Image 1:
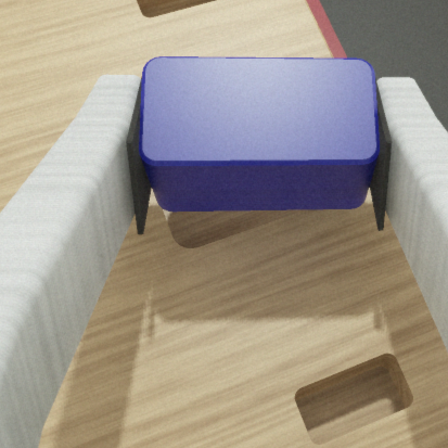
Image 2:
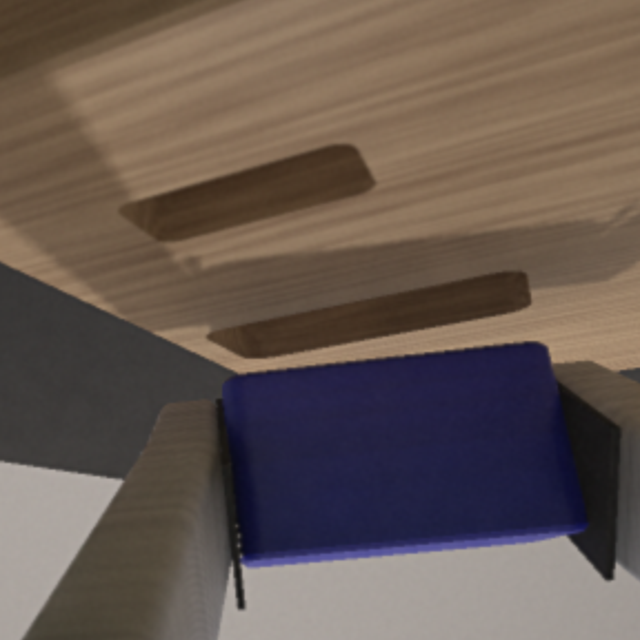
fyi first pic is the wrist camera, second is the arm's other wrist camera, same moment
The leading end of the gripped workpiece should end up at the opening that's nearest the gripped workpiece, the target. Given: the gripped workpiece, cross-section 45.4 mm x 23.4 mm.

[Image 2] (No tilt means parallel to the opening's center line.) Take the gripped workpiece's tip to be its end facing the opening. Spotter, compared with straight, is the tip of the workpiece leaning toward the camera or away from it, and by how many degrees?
Away from the camera, 3°
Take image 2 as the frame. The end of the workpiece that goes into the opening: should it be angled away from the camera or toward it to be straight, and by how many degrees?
Toward the camera, 3°
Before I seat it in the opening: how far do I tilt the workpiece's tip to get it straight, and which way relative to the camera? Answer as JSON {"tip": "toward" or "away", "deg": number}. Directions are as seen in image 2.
{"tip": "toward", "deg": 3}
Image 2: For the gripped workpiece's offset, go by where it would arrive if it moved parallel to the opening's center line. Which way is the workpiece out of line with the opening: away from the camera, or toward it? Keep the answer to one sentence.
It is out of line toward the camera.
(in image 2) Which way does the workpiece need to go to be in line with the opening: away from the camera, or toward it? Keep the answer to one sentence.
It needs to go away from the camera.
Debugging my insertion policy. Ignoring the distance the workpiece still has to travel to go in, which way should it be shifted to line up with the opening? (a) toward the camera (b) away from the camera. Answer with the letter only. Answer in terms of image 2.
b
